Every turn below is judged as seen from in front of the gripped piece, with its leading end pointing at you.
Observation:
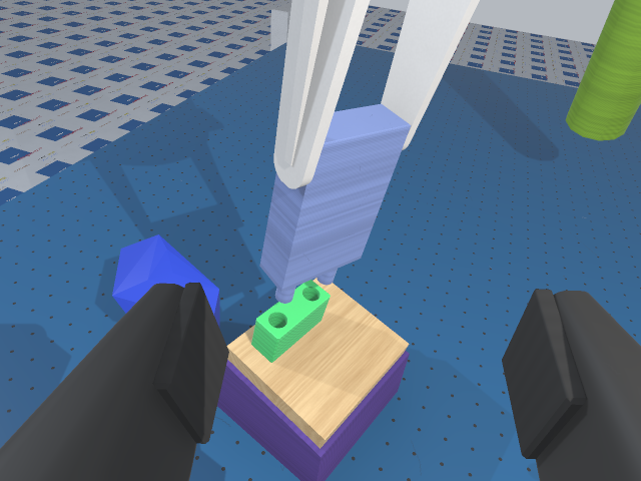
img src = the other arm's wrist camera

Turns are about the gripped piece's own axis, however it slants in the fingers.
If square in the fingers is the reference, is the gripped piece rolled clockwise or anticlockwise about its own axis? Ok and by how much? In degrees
Anticlockwise, 4°
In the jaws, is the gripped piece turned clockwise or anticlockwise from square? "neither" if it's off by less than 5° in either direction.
neither
